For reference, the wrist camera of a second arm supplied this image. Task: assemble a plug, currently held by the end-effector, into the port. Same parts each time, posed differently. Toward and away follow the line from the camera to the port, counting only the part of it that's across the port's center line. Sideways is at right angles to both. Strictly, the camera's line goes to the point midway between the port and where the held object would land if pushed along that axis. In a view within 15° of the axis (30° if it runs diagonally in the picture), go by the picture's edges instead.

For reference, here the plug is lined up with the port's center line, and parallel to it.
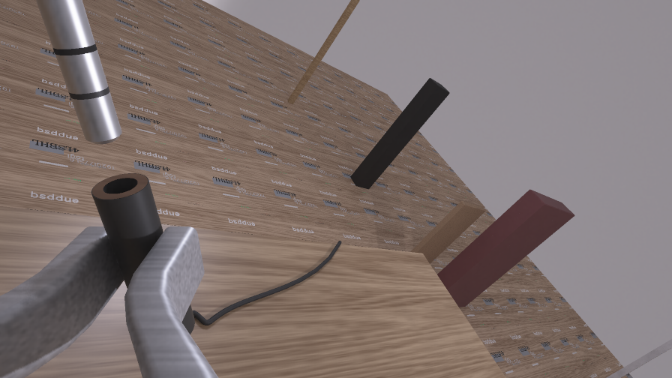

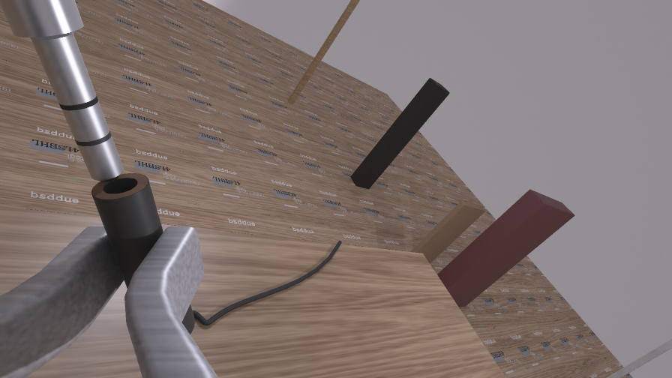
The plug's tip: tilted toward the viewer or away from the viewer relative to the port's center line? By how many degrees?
3 deg away

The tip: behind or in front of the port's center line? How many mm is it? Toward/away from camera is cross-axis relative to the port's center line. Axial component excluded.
5 mm behind

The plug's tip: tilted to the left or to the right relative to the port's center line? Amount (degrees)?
3 deg right

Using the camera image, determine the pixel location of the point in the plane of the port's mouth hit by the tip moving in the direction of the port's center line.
[109, 177]

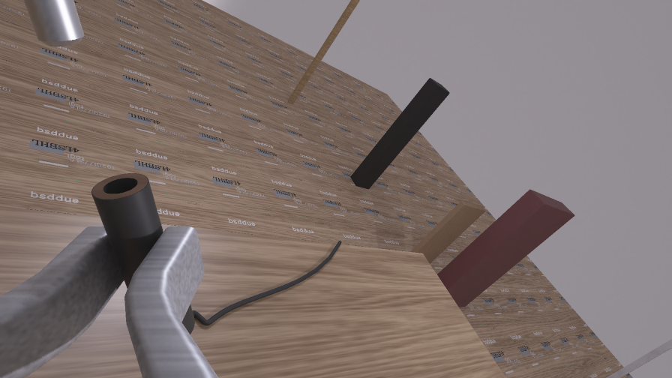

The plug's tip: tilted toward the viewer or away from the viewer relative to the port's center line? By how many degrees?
2 deg away

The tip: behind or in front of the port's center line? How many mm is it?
4 mm in front

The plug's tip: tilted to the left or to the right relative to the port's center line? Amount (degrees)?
0 deg

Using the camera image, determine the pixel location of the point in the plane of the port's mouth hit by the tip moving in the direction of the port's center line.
[116, 197]

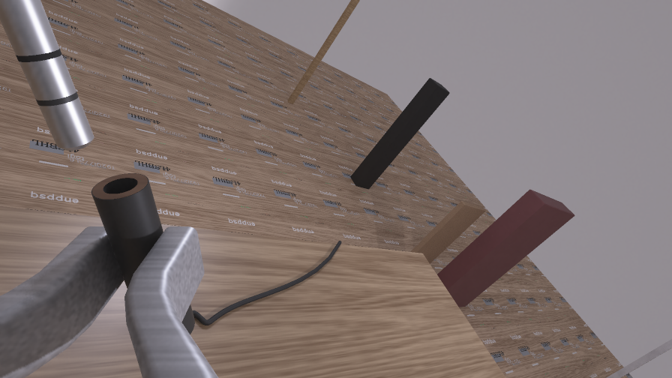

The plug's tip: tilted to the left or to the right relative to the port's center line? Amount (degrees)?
2 deg right

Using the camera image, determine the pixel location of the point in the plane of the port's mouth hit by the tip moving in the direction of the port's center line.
[93, 188]

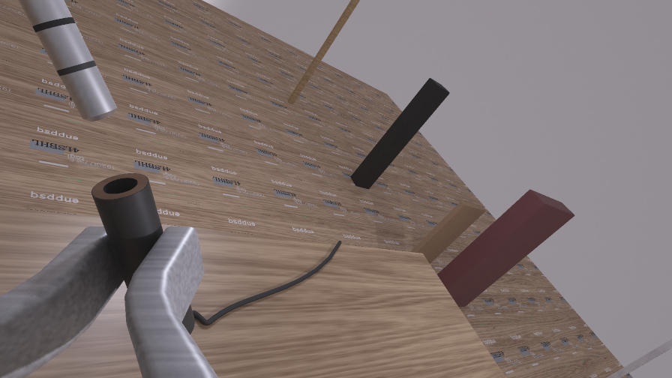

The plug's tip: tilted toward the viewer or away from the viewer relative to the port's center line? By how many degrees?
12 deg toward

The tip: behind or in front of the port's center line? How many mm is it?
2 mm behind

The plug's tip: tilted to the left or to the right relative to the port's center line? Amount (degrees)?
9 deg right

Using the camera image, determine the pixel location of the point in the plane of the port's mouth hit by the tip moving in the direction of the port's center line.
[123, 181]

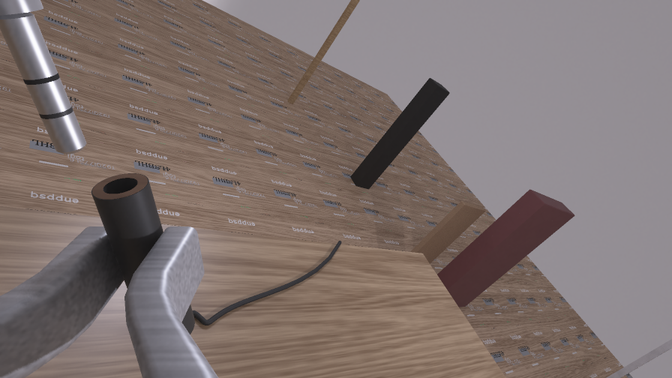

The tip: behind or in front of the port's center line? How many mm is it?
21 mm behind

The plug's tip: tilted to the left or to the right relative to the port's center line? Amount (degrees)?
2 deg right

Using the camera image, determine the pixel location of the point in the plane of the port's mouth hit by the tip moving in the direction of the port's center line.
[75, 156]

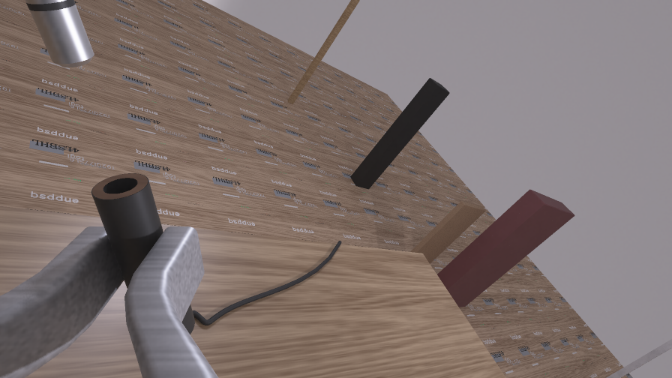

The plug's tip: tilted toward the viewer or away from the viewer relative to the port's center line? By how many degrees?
5 deg away

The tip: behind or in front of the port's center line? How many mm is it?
2 mm in front

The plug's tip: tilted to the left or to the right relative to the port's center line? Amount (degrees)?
4 deg right

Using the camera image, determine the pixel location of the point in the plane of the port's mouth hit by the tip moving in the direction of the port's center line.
[118, 190]
